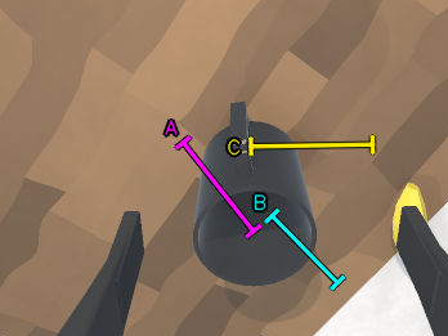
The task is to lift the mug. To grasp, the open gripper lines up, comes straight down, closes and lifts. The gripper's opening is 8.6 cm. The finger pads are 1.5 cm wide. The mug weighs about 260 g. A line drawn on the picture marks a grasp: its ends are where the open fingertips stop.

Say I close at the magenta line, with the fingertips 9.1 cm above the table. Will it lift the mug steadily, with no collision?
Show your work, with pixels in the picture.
Open fingertips: [183, 142] and [253, 231]
Way in: clear.
The fingers overlap it by 0.8 cm from their tips.
Width at the pads: 0.4 cm
Once gripped, the pads press on it head-on.
Weight: about 260 g
Center of mass: [251, 185], 3.6 cm horizontally from the middle of where it's gripped
The pads can hold that.
Answer: Yes.
